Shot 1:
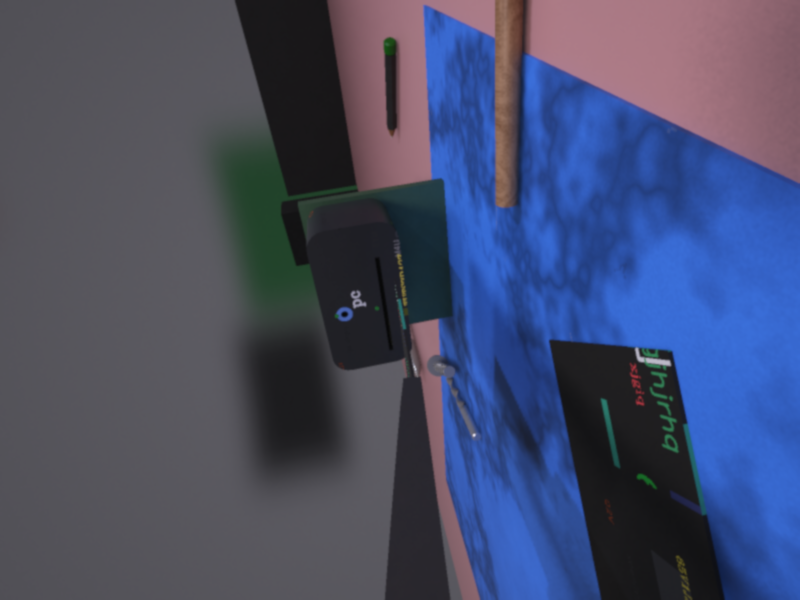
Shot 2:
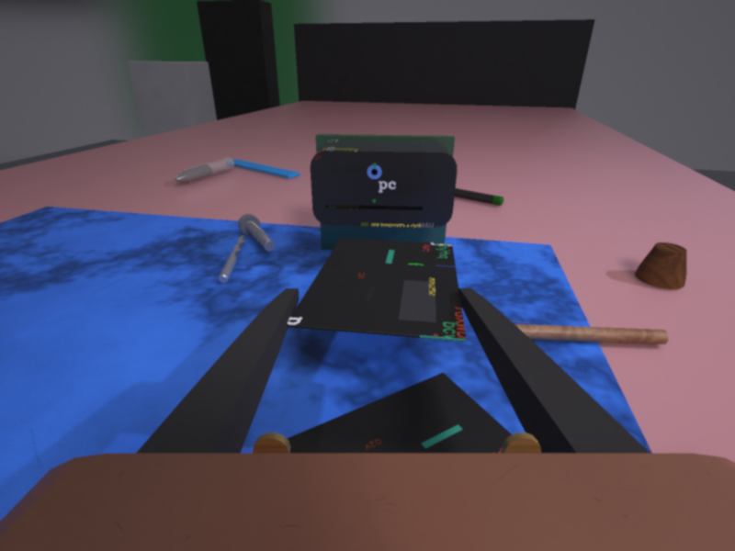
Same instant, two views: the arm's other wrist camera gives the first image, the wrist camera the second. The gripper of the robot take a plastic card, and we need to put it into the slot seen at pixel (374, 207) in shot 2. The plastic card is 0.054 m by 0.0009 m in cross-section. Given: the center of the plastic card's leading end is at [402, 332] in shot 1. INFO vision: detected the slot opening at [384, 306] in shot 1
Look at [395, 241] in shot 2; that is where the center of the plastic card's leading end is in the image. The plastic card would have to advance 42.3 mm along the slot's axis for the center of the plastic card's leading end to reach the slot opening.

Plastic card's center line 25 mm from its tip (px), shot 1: [410, 376]
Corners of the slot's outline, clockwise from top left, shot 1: [374, 258], [379, 257], [393, 349], [389, 350]
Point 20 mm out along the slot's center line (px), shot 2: [372, 219]
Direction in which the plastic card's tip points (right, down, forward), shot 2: [0.14, -0.39, 0.91]
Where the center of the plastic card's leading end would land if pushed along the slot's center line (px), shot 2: [395, 213]
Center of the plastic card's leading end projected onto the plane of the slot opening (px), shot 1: [387, 284]
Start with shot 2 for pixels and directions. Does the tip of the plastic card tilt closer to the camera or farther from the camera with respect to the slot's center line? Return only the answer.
Farther
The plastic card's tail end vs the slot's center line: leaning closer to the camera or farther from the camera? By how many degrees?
Closer, 4 degrees
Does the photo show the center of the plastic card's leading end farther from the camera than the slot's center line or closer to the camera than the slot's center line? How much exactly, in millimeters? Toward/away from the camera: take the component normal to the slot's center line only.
Farther, 2.7 mm
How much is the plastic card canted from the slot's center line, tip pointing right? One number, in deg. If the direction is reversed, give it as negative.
5
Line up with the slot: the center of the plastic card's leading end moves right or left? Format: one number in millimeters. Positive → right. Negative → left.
-12.3
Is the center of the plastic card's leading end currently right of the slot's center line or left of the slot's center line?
Right
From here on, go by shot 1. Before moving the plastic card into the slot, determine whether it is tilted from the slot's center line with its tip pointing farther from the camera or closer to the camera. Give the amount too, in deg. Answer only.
Closer, 4 degrees
